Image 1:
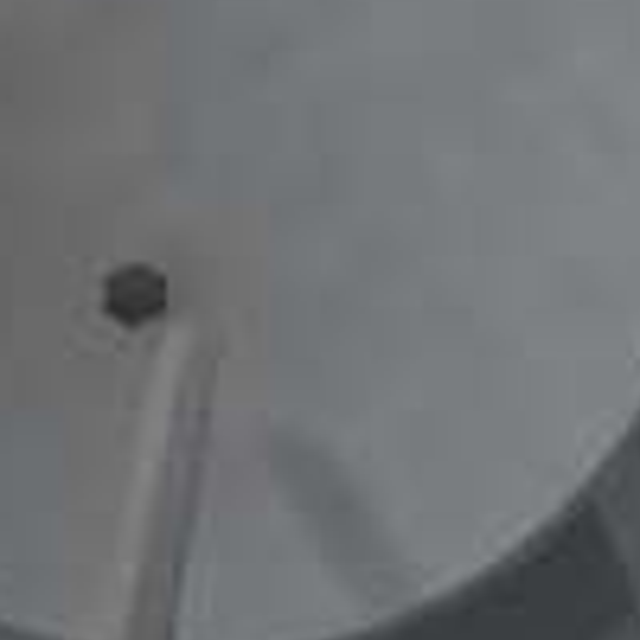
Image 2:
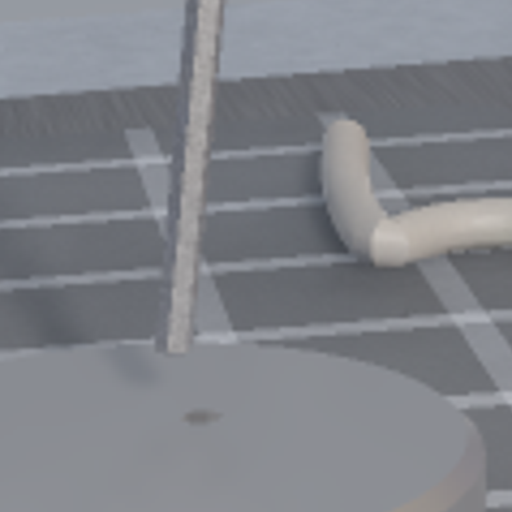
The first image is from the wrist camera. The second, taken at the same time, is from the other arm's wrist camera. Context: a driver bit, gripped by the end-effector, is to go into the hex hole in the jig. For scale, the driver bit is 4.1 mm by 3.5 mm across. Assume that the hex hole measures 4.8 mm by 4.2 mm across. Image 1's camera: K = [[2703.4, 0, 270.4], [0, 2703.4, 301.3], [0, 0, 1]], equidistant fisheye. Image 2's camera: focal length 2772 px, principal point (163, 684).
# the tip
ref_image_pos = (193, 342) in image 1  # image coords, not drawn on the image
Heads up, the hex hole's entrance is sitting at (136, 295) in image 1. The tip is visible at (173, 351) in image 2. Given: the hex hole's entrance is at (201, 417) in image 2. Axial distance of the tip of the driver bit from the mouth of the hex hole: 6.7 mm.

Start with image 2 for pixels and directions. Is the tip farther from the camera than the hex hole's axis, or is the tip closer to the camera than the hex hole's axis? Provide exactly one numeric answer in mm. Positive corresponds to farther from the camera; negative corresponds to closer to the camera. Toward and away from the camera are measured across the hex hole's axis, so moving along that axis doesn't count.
3
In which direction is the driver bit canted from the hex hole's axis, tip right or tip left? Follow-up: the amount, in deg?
Left, 8 degrees
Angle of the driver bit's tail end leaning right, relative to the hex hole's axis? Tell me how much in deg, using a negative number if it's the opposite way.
8
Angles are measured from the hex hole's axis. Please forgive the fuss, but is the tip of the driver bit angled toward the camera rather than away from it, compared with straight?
Yes
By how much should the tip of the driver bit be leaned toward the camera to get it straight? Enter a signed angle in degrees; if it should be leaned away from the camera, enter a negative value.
-3°
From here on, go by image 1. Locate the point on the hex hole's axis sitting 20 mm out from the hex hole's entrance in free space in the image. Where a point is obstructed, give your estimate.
(146, 363)
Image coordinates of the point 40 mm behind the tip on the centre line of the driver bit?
(141, 593)
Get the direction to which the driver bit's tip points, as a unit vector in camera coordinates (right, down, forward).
[0.04, -0.30, 0.95]
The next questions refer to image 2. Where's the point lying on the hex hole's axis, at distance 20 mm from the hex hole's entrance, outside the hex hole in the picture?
(191, 235)
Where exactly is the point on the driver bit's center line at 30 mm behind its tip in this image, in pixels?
(199, 69)
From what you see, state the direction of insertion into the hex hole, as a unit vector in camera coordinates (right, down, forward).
[0.06, 0.91, 0.41]
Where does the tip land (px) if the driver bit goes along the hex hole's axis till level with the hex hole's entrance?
(176, 410)
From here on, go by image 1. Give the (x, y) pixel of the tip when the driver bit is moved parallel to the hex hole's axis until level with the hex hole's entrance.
(187, 320)
